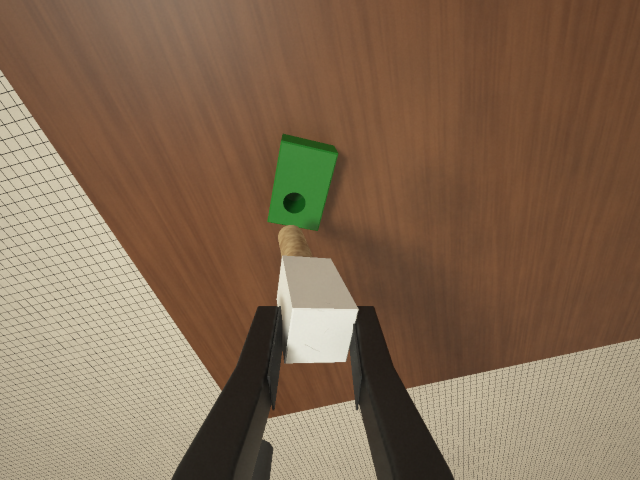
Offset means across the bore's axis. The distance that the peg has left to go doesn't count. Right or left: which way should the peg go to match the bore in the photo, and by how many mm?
Right, 2 mm

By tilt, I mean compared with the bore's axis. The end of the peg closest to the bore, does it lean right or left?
It leans left.

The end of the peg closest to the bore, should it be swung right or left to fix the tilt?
It should be swung right.

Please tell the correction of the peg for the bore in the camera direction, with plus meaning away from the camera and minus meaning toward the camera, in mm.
-8 mm

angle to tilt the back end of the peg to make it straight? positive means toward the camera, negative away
-8°

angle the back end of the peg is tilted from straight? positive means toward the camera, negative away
+8°

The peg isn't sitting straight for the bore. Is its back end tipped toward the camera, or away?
Toward
